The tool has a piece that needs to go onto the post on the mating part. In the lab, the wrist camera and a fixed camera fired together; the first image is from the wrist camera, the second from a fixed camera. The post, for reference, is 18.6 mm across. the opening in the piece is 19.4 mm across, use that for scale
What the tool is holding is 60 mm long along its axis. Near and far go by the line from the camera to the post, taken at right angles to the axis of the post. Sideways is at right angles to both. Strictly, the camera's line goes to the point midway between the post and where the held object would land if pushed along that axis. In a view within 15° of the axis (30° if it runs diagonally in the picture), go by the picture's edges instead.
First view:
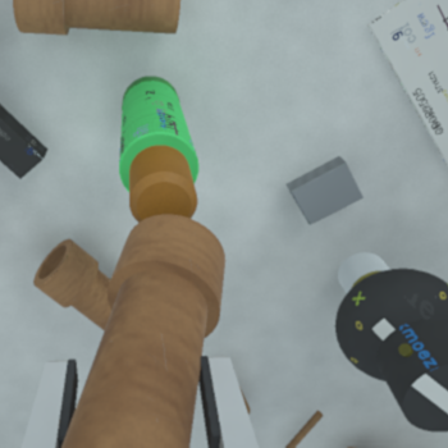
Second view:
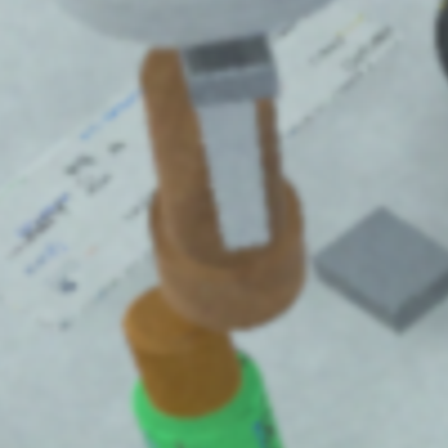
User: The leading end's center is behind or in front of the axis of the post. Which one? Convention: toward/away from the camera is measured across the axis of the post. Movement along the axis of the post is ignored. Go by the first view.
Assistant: Behind
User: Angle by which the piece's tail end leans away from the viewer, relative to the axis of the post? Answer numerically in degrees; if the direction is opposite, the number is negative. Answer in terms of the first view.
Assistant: 3.5
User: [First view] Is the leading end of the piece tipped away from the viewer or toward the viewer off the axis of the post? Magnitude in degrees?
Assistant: Toward, 3.5 degrees
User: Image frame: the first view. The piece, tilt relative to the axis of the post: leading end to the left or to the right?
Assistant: Right
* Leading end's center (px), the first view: x=174, y=255
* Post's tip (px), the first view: x=163, y=206
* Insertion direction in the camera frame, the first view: [-0.02, -0.38, 0.92]
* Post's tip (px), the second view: x=169, y=309
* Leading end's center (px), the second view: x=232, y=269
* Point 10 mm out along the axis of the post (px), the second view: x=156, y=272
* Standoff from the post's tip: 3.7 mm
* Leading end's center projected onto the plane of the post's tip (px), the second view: x=237, y=282
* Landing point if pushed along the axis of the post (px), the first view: x=173, y=246
